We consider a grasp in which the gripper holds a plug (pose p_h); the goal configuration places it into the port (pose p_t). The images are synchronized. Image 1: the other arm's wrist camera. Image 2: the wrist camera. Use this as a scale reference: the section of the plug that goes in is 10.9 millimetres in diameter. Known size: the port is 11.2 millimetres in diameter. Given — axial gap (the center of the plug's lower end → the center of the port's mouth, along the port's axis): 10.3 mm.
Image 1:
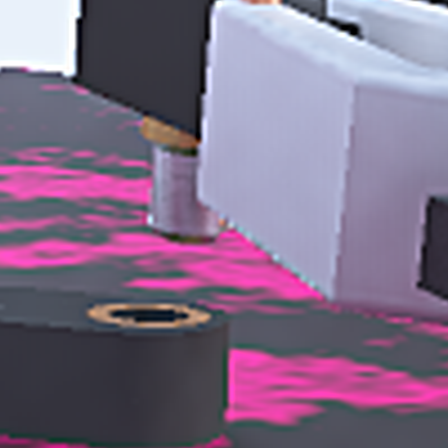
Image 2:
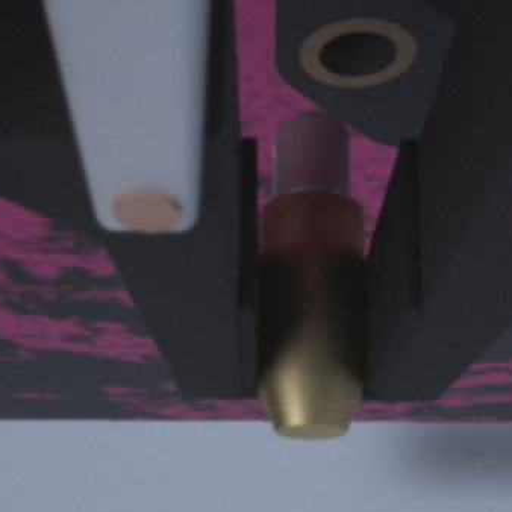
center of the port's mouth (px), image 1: (148, 315)
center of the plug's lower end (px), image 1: (186, 237)
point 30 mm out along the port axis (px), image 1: (156, 95)
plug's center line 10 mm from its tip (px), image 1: (193, 166)
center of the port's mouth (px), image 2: (357, 55)
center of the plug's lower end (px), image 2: (311, 127)
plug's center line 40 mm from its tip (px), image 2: (311, 395)
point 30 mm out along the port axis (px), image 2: (355, 258)
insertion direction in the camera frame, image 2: [0.02, -1.00, 0.08]
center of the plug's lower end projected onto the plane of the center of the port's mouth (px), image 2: (312, 59)
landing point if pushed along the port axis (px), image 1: (183, 310)
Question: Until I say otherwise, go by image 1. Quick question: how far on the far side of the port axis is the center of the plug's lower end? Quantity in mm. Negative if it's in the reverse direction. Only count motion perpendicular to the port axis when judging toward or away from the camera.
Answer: +4.4
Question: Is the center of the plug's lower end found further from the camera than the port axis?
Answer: yes
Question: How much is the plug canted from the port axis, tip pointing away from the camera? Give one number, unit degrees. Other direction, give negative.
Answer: +5
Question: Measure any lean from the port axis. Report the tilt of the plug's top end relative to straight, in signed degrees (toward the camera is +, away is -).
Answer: +5°
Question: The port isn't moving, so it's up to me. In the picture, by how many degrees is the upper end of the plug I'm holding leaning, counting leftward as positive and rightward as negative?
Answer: -3°
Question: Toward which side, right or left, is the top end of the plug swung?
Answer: right
